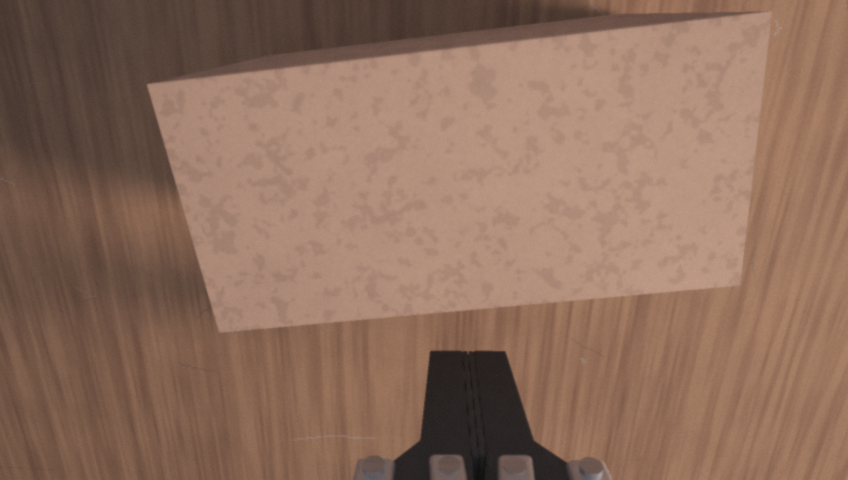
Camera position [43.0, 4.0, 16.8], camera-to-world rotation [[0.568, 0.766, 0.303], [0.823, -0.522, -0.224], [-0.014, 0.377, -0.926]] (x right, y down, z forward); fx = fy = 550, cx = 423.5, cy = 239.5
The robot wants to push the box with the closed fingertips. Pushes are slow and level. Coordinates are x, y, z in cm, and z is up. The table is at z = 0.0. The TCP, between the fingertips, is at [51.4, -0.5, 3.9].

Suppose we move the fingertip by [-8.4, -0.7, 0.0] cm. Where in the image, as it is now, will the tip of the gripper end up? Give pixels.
[251, 145]

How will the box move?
It slides, and turns clockwise by about 35° (seen from above).
